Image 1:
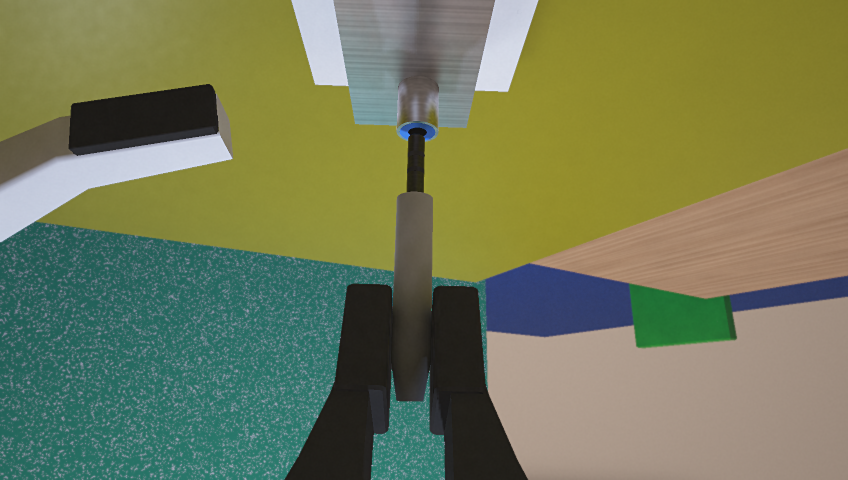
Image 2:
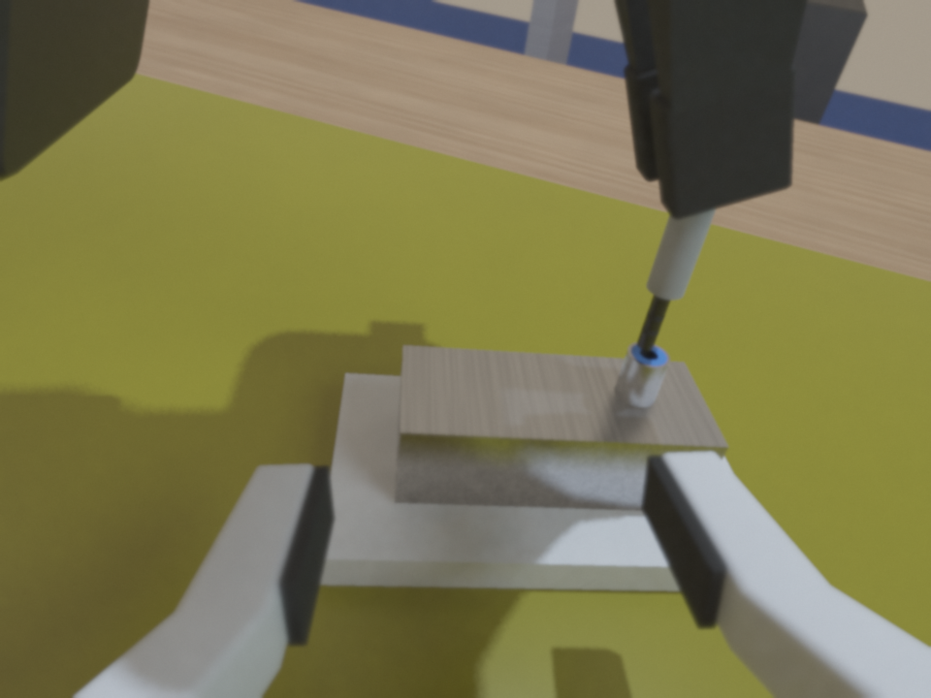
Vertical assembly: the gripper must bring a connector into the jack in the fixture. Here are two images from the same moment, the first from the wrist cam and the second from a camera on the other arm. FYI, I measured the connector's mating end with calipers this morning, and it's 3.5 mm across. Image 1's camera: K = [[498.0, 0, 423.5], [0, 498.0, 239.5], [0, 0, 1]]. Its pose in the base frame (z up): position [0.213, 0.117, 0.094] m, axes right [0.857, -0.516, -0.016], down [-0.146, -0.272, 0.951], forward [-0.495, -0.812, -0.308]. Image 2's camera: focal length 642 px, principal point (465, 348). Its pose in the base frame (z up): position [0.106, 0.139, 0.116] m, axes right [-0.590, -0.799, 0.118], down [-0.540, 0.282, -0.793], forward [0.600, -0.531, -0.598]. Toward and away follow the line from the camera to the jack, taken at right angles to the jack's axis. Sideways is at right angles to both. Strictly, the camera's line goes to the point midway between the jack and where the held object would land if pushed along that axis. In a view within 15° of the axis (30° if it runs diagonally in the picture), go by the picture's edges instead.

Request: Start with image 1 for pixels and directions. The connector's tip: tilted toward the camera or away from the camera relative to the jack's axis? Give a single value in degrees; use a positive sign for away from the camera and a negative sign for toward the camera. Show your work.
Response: If it were straight, the connector would be seen about 60° from end-on
It's seen about 60° from end-on
Its tail end leans 60 - 60 = 0°
Answer: 0

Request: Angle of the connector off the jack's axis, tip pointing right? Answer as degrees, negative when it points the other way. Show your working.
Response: Tip at (416, 136)
50 mm back along its center line: (410, 388)
If it were straight, that would be at (410, 388)
The difference has a component of 0.5 px left
At about 5.69 px/mm, that's 0.5 / 5.69 = 0.1 mm
Its tail end leans asin(0.1 / 50) = 0° that way
Answer: 0

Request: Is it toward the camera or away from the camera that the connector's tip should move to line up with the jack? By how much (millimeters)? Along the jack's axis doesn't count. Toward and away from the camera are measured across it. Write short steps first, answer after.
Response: Image 1: tip at (416, 136), jack at (417, 132)
Image 2: tip at (644, 347), jack at (648, 354)
Let g be the gap along the axis, d the offset away from image 1's camera, and s the offset to the right in image 1
s ≈ -0.2 mm
In image 1 it looks 0.8 mm out along the axis: 0.86 g + 0.5 d = 0.8
In image 2 it looks -1.4 mm across the axis (right is positive): 0.88 d - 0.47 s = -1.4
Solving: g = 1.9 mm, d = -1.7 mm
Answer: away, 1.7 mm
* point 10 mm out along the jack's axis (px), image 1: (416, 175)
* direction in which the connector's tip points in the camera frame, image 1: [0.02, -0.95, 0.31]
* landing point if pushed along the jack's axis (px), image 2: (641, 354)
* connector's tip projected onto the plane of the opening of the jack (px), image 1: (416, 128)
